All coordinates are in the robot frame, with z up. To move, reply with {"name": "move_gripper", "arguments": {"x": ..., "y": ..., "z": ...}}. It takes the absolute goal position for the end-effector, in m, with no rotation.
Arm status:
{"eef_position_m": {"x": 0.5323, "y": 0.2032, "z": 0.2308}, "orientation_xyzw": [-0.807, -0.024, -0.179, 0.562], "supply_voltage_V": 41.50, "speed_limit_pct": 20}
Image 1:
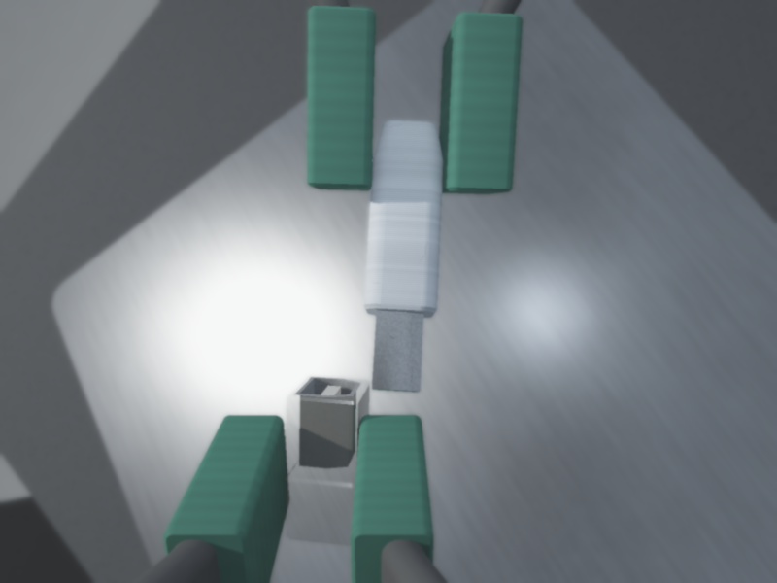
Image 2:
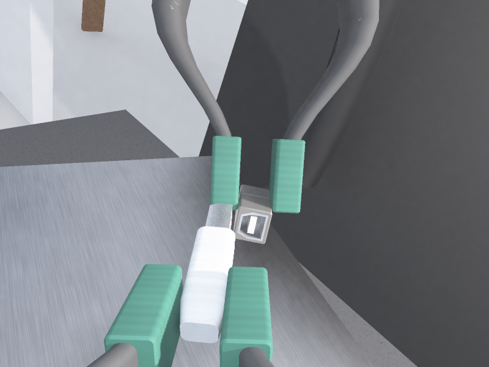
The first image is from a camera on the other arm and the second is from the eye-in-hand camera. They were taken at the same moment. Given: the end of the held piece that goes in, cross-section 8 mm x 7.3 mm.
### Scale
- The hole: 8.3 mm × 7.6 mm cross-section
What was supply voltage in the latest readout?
41.50 V
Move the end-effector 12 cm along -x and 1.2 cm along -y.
{"name": "move_gripper", "arguments": {"x": 0.4123, "y": 0.1912, "z": 0.2308}}
